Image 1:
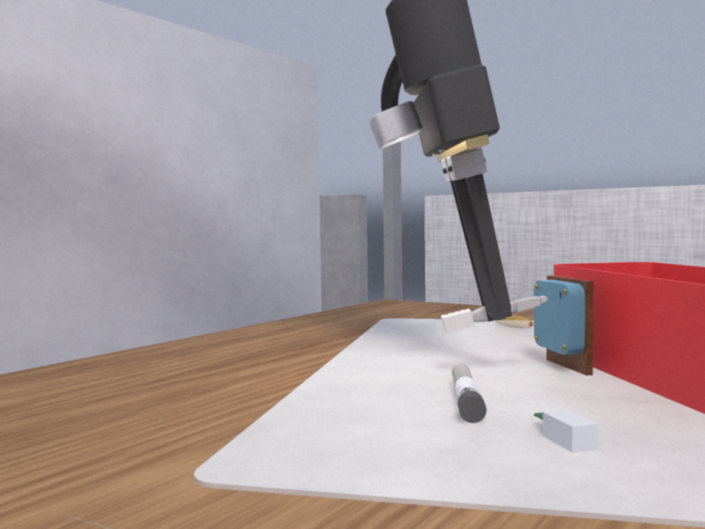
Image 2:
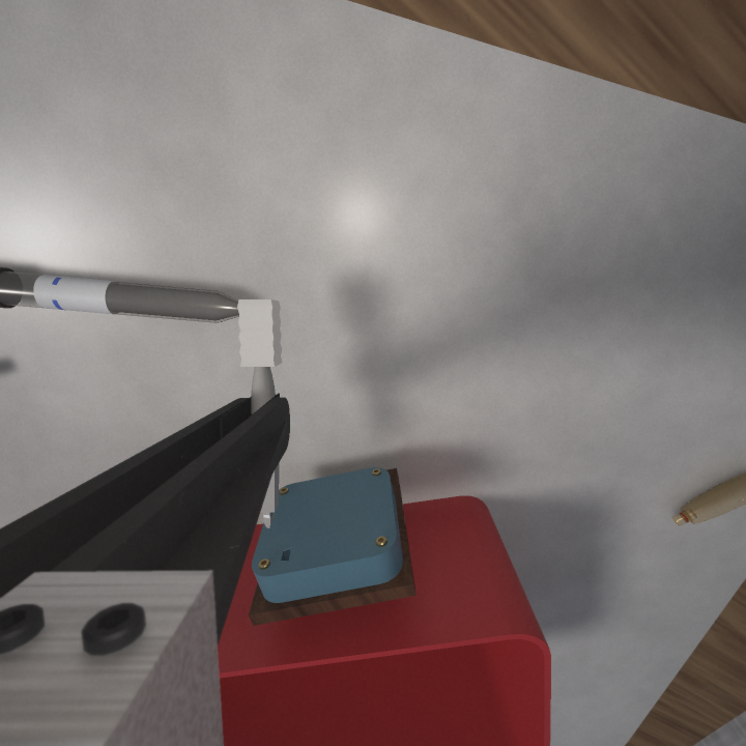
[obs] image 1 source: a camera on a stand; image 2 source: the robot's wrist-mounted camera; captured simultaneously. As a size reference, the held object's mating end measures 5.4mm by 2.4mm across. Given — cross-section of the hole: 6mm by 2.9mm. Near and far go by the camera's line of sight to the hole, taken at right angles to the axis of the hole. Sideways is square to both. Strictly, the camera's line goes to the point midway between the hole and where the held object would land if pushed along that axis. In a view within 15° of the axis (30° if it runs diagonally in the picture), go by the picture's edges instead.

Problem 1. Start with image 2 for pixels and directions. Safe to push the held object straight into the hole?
Not yet. Swing the held object's back end 16 deg left and 8 deg toward the camera, pivoting on its tip. Move the held object 2 mm right and 3 mm toward the camera. Then push it straight in.
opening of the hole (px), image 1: [560, 295]
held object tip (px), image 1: [547, 298]
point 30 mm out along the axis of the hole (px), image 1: [523, 296]
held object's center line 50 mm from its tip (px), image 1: [481, 314]
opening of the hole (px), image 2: [285, 554]
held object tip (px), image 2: [269, 526]
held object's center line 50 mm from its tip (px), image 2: [263, 387]
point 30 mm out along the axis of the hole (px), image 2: [260, 487]
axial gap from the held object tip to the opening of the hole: 12 mm
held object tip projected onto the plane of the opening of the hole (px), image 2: [279, 553]
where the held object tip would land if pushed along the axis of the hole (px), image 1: [562, 297]
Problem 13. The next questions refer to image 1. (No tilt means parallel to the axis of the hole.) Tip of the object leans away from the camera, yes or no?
No
